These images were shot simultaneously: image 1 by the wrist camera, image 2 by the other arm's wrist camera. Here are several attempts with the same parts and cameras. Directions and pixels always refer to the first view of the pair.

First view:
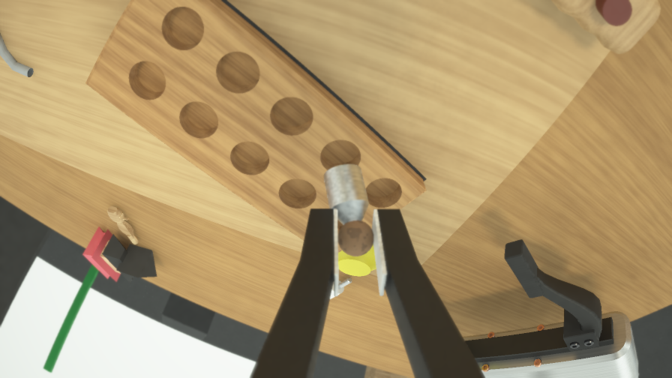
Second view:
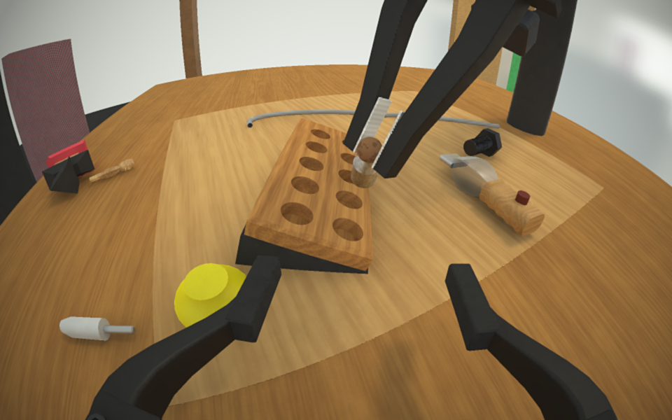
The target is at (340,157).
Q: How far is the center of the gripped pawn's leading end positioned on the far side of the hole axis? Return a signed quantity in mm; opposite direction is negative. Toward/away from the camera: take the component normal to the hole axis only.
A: -3.3

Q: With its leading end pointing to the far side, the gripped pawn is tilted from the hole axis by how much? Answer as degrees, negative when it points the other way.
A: -30.8
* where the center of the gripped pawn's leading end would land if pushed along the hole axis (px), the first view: (341,150)
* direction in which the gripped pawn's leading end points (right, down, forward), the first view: [-0.18, -0.91, 0.37]

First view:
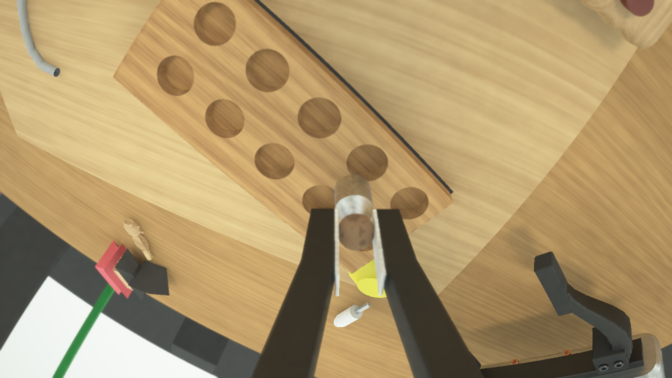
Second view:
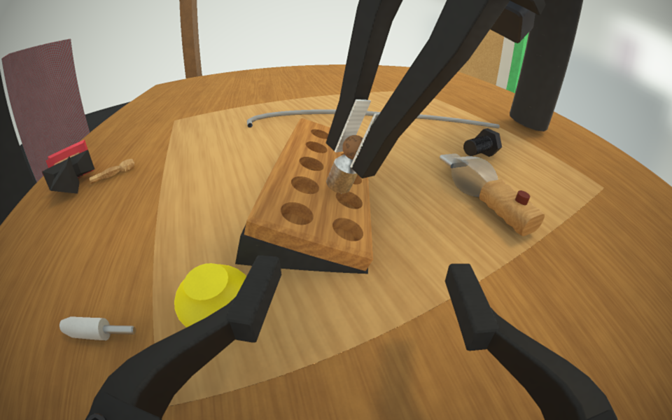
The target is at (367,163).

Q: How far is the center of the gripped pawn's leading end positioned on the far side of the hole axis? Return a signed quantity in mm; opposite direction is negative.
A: 7.3

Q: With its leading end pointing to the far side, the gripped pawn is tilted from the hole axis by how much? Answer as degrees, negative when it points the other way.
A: -3.6
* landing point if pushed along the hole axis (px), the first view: (352,179)
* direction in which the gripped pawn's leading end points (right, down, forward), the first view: [-0.01, -0.57, 0.82]

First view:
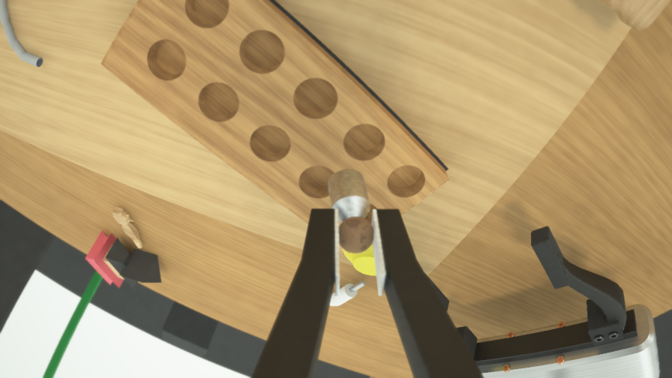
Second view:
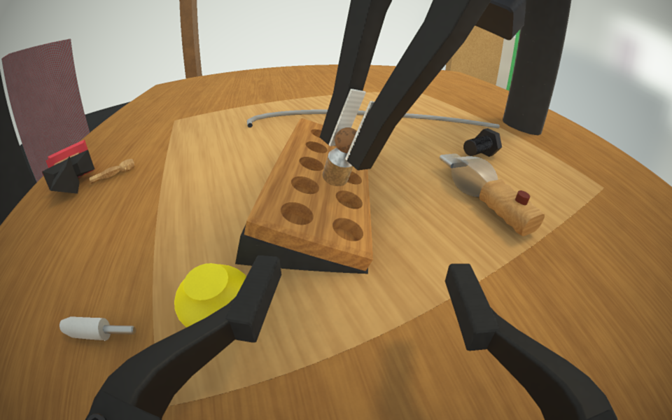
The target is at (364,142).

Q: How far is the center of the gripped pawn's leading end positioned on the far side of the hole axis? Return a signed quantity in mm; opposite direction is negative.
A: 9.5

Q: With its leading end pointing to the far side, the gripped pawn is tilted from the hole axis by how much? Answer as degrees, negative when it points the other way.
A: -12.4
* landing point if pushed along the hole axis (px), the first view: (345,165)
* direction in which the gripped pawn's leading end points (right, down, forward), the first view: [-0.11, -0.72, 0.68]

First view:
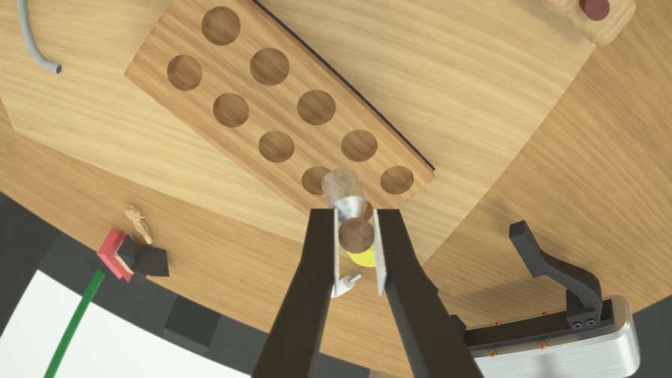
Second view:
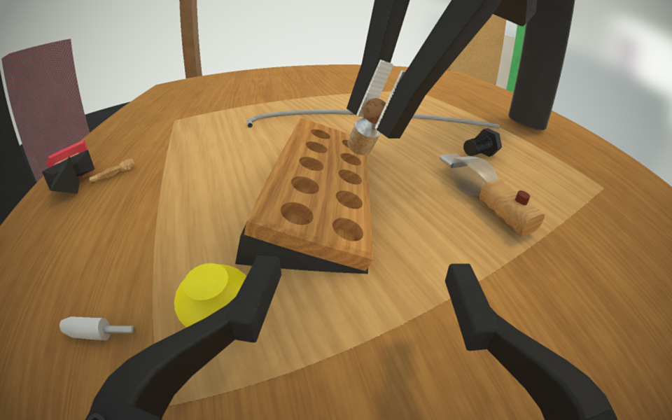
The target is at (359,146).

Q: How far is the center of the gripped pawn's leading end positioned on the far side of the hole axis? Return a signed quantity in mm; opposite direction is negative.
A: -2.3

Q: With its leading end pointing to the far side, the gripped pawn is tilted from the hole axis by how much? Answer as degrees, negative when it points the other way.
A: -17.1
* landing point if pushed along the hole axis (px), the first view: (338,143)
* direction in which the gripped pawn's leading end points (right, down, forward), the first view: [-0.22, -0.76, 0.62]
